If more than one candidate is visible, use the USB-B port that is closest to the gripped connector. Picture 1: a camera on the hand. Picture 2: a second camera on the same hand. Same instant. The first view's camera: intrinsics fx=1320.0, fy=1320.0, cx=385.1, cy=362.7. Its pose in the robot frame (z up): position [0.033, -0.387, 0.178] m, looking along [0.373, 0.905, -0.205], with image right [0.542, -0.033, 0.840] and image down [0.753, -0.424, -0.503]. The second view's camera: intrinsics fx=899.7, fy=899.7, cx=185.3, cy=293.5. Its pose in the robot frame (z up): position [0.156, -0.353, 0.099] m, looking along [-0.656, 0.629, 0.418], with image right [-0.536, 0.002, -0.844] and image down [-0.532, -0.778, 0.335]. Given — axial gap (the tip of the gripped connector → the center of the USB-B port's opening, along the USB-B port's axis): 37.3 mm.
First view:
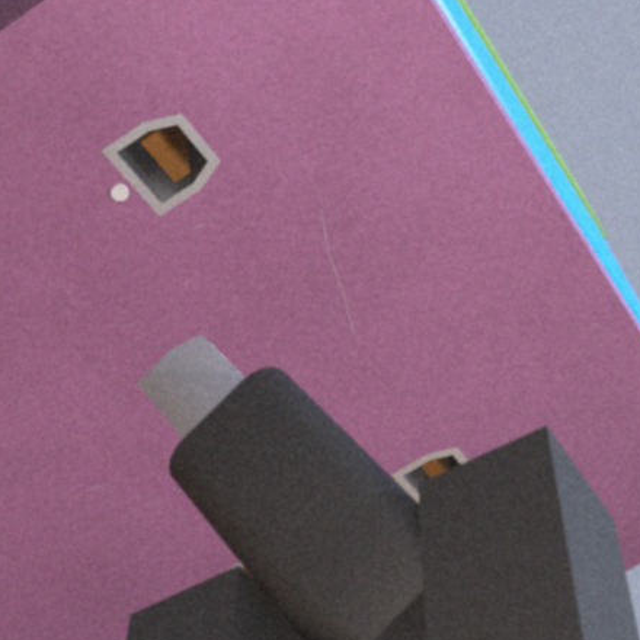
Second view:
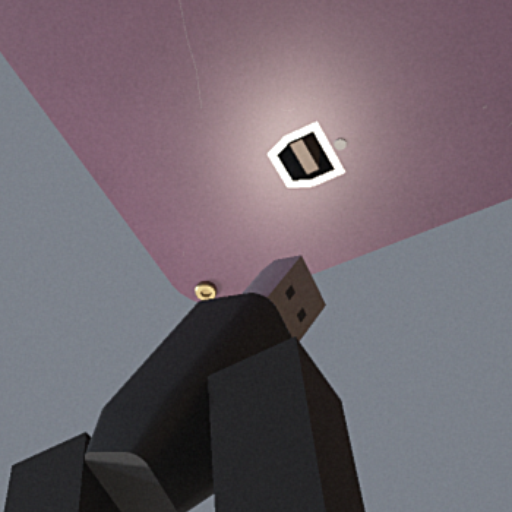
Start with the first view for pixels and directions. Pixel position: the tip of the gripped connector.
[188, 376]
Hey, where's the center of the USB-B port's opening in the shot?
[166, 160]
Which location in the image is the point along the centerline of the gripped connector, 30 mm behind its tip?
[360, 565]
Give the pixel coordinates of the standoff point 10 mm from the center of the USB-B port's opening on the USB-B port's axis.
[169, 205]
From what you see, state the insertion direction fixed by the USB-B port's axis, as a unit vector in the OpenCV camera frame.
[-0.17, -0.60, 0.78]
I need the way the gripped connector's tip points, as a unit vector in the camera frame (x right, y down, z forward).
[-0.55, -0.48, 0.69]
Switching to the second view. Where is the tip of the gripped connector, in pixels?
[292, 282]
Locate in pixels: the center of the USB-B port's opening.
[304, 159]
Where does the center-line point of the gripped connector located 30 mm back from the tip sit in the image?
[175, 429]
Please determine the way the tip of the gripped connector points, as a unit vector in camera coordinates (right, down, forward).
[0.52, -0.56, 0.64]
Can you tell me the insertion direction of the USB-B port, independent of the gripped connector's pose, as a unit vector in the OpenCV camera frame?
[0.14, -0.62, 0.77]
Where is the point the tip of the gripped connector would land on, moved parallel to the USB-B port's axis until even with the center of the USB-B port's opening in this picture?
[302, 145]
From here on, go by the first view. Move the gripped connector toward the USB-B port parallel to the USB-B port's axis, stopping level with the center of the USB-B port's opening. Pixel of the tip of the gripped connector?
[172, 180]
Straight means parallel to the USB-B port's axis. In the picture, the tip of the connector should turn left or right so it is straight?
right
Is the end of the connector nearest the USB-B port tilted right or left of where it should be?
left
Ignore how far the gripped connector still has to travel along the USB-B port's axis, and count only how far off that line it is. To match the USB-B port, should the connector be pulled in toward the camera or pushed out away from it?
Pulled in
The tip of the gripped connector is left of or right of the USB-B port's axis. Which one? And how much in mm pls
right, 0.6 mm
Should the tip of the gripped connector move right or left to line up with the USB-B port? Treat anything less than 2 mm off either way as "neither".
neither
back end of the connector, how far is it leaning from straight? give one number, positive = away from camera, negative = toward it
-2.9°
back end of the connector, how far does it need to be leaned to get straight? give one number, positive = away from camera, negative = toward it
+2.9°
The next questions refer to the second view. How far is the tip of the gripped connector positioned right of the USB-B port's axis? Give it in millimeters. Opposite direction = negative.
-0.5
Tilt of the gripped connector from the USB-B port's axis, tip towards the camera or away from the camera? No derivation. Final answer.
towards
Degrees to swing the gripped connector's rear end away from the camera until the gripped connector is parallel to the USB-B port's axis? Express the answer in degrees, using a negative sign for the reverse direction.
-1.6
